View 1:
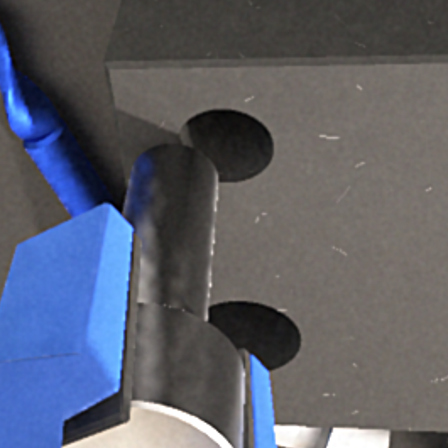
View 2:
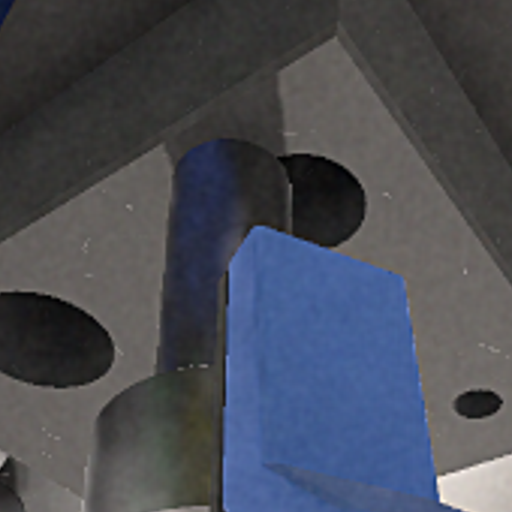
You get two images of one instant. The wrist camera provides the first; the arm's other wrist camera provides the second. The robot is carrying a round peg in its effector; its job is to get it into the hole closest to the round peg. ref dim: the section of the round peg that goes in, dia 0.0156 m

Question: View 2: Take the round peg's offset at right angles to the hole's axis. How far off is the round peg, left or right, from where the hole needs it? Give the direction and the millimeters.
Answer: 10 mm left
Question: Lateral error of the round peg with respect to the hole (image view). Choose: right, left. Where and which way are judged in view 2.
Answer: Left
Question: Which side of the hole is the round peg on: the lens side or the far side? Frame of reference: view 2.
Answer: the lens side
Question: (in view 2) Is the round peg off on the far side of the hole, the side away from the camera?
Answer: No
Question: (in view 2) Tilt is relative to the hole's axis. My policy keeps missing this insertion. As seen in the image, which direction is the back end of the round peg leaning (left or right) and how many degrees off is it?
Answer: Right, 4 degrees
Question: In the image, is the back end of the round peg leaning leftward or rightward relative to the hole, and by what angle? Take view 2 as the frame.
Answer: Rightward, 4°
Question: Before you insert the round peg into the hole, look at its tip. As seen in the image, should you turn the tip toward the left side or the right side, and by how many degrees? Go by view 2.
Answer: The right side, 4 degrees
